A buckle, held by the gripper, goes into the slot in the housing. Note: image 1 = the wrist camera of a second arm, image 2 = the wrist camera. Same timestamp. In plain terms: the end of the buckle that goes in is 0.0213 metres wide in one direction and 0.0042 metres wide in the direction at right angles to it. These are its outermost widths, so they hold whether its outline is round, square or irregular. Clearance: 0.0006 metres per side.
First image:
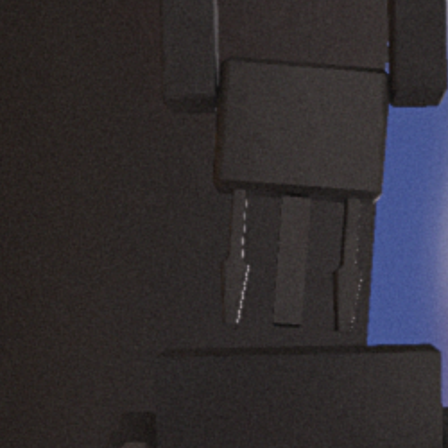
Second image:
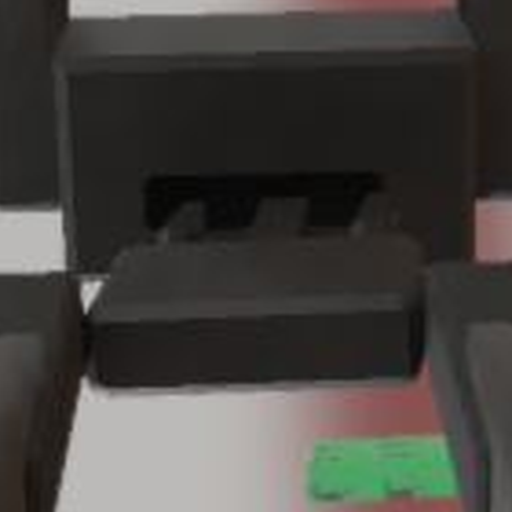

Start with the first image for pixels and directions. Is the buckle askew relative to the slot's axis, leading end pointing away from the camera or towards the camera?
away

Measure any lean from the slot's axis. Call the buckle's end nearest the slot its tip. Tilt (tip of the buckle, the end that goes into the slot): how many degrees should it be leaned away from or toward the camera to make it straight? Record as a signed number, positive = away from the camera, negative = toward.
-2°

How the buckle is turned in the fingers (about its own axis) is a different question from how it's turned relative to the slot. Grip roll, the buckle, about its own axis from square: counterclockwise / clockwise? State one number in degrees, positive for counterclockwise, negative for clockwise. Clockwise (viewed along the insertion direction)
3

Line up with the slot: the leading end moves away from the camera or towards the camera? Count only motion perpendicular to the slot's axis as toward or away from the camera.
towards

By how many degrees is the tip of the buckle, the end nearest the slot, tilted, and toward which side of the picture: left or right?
5° to the left

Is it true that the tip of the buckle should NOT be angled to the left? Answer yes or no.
yes

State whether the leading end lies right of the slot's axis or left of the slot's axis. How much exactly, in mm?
left, 2 mm

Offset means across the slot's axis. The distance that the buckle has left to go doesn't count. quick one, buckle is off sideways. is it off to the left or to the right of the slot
to the left
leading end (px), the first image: [286, 327]
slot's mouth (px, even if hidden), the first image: [300, 351]
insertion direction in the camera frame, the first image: [0.02, 1.00, 0.02]
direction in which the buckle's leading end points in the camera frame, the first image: [-0.07, 1.00, 0.06]
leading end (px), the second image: [286, 219]
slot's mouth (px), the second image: [263, 201]
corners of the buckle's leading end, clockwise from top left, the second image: [181, 202], [389, 192], [392, 237], [185, 246]
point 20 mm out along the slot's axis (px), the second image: [266, 265]
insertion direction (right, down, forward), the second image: [-0.01, -0.33, 0.94]
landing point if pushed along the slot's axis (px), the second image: [285, 208]
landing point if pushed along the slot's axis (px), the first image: [286, 352]
